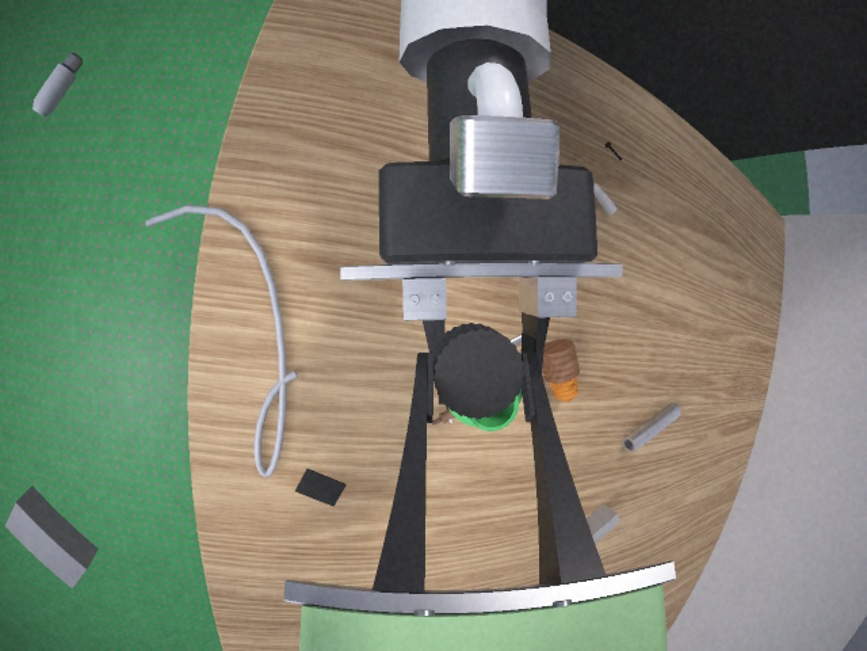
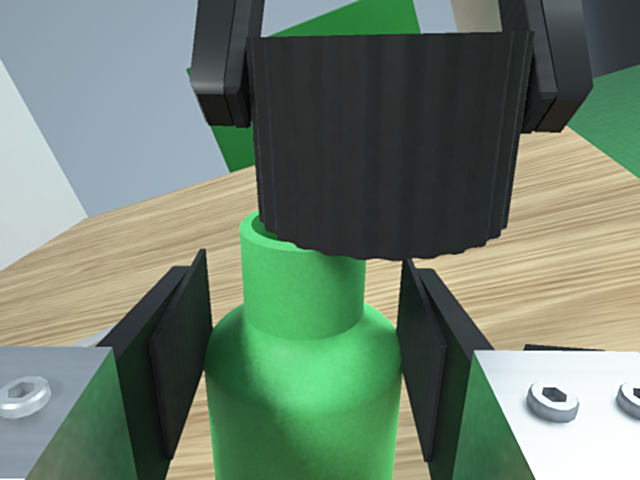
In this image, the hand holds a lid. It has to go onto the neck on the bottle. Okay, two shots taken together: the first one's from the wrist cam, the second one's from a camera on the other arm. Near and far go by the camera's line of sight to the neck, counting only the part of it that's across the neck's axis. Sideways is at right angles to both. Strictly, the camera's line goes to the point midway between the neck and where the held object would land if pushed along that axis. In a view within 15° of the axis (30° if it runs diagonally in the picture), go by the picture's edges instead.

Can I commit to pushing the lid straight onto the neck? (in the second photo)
Not yet. Shift the lid 11 mm to the left and 21 mm further from the camera. Then guide it straight on.
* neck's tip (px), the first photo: x=493, y=406
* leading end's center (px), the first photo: x=471, y=362
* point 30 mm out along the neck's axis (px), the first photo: x=507, y=433
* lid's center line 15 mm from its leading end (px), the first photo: x=477, y=371
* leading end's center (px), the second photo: x=379, y=209
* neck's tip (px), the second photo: x=304, y=222
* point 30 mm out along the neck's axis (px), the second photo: x=303, y=35
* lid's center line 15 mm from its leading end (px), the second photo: x=383, y=84
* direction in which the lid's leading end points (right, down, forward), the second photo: [0.02, 0.92, 0.39]
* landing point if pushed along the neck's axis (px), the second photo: x=375, y=280
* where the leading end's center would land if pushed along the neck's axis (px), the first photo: x=468, y=357
